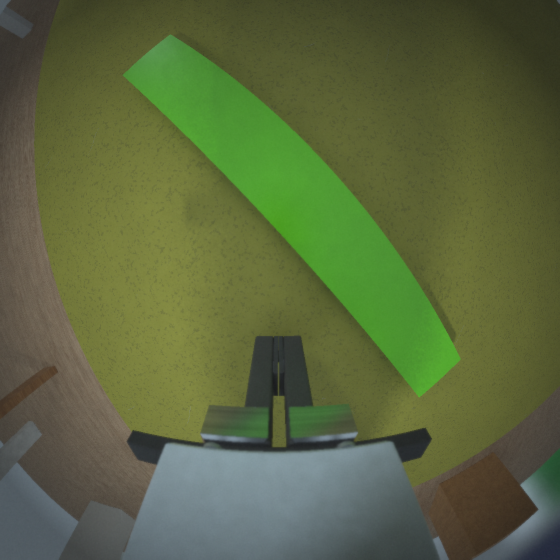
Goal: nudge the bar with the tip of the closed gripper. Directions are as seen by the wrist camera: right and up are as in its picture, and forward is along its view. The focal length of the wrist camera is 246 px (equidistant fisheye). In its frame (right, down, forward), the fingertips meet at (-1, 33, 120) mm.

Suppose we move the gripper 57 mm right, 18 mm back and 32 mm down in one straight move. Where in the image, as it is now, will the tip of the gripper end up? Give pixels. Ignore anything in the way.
(393, 411)

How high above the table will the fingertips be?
33 mm

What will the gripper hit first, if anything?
Nothing

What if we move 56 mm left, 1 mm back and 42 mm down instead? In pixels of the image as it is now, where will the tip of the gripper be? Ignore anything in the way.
(180, 411)

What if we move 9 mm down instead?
(278, 364)

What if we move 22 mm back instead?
(278, 361)
